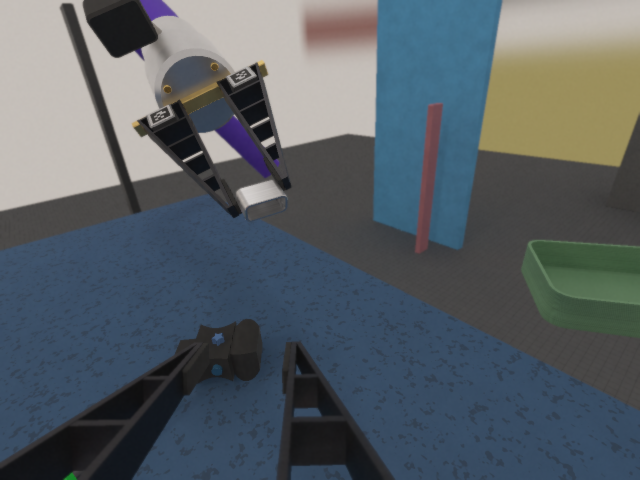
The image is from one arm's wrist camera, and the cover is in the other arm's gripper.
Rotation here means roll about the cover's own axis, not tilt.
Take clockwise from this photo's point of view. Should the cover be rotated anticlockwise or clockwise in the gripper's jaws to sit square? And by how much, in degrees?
Anticlockwise, 16.0°
